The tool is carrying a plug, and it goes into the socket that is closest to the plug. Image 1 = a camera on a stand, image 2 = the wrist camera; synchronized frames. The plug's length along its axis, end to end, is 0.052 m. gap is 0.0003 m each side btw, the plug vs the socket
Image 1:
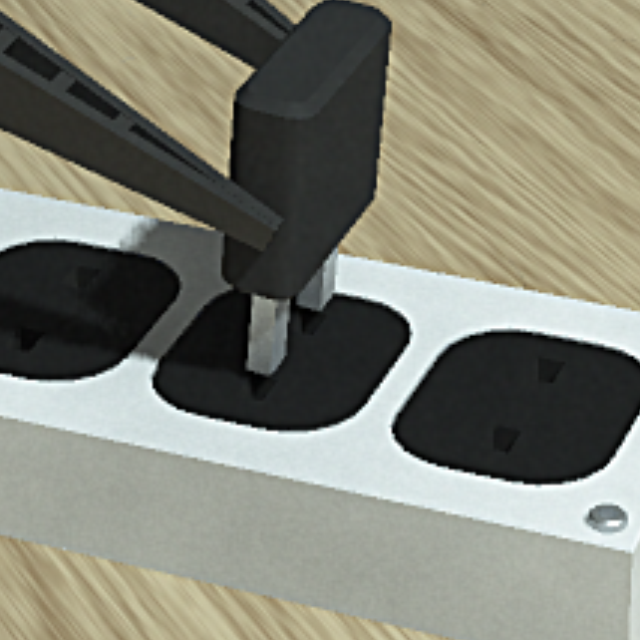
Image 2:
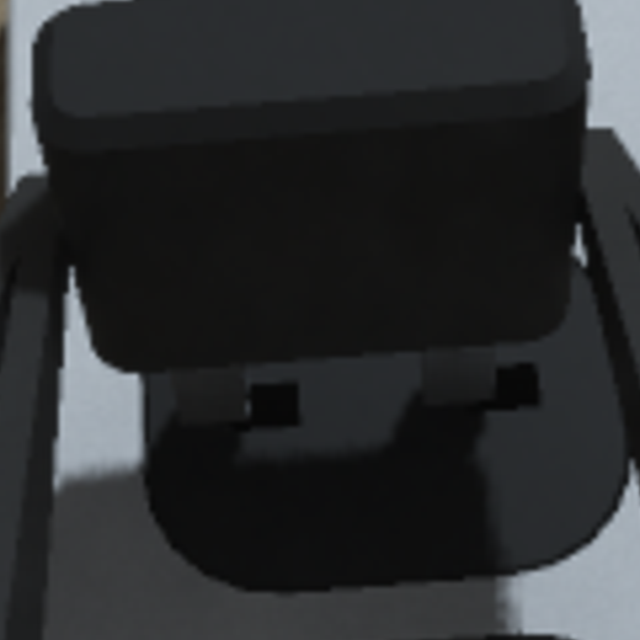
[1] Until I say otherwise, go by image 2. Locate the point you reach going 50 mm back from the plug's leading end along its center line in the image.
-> [308, 59]
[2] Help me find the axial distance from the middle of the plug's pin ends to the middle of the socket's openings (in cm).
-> 0.2 cm
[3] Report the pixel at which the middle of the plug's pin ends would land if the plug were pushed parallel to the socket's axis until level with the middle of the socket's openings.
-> [336, 403]
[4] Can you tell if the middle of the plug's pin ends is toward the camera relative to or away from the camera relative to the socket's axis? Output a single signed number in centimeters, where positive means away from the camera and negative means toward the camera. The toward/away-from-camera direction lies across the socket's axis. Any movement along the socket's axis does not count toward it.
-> 0.0
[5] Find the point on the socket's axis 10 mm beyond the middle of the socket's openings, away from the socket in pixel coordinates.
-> [381, 350]
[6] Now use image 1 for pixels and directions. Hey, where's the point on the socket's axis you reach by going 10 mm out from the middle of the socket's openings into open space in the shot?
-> [282, 300]
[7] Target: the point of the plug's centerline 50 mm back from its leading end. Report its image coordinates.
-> [314, 60]
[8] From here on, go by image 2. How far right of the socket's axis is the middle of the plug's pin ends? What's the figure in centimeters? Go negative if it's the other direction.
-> -0.4
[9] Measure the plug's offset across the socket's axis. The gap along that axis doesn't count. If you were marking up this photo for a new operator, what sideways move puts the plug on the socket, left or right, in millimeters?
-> Right, 4 mm
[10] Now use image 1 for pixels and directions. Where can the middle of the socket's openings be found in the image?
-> [282, 354]
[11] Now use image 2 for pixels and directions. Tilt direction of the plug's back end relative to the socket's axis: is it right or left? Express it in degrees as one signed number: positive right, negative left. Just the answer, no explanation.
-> 0
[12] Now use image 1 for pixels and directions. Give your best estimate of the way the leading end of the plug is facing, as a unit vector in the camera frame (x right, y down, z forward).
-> [-0.06, 0.90, 0.44]
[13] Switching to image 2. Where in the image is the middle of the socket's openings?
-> [382, 397]
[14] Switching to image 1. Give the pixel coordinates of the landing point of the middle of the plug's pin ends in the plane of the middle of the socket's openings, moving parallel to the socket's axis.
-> [290, 341]
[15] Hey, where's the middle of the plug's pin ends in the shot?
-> [290, 333]
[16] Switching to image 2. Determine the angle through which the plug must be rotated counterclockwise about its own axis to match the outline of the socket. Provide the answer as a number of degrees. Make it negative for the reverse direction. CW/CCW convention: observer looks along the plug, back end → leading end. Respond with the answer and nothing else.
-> 0
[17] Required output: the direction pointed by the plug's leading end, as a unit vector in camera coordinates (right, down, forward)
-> [0.04, 0.60, 0.80]
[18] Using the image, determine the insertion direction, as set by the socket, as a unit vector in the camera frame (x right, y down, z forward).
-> [0.04, 0.53, 0.85]
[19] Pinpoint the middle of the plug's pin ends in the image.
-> [335, 395]
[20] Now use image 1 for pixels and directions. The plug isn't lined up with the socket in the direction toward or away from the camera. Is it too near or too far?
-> Too far
